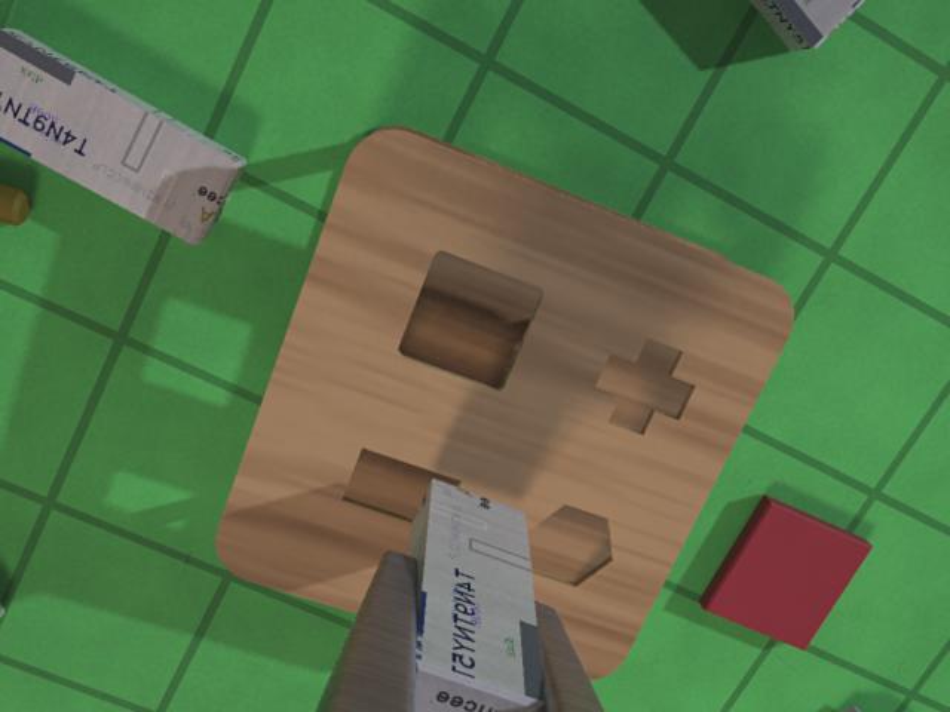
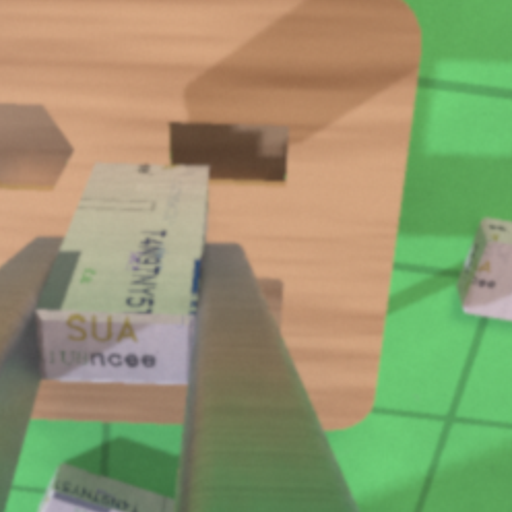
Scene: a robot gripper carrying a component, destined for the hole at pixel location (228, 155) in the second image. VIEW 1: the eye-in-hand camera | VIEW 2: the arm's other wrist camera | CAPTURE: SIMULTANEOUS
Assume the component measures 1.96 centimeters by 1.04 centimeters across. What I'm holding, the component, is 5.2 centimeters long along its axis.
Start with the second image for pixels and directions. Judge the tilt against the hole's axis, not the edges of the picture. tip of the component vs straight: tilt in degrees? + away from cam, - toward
+6°

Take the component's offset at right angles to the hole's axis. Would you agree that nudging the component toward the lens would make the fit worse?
No

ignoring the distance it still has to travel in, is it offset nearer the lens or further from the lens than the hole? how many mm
further from the lens, 6 mm

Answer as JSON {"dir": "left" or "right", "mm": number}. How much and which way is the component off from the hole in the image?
{"dir": "left", "mm": 12}

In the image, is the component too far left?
Yes

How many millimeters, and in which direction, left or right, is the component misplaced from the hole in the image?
12 mm, left
